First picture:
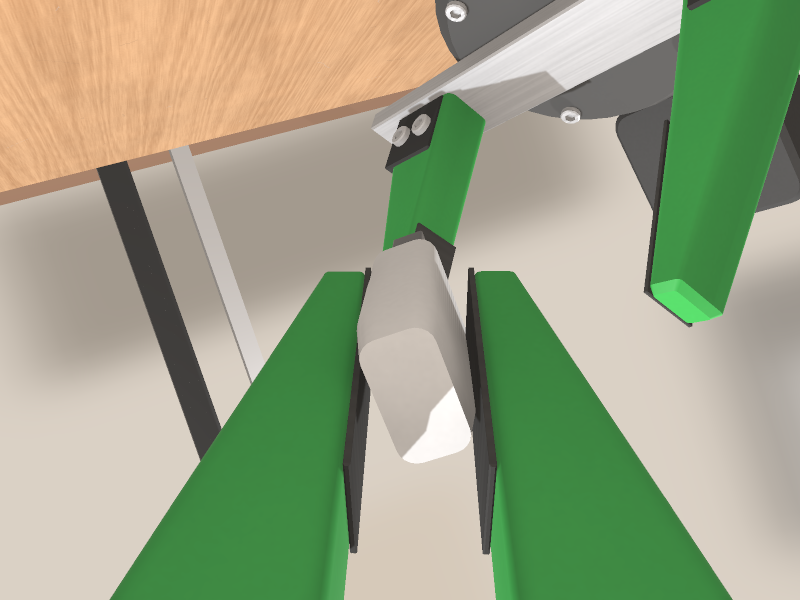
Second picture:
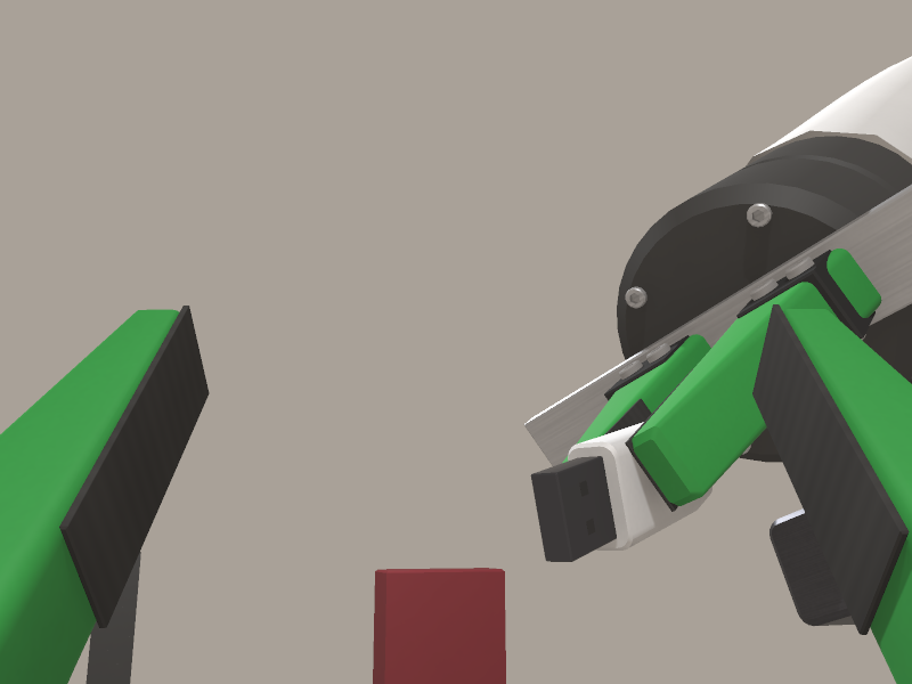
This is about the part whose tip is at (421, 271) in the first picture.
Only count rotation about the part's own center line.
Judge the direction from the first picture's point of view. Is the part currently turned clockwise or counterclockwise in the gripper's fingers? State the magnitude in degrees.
counterclockwise, 20°
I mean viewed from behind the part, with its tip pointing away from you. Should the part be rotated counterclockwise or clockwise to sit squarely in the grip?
clockwise
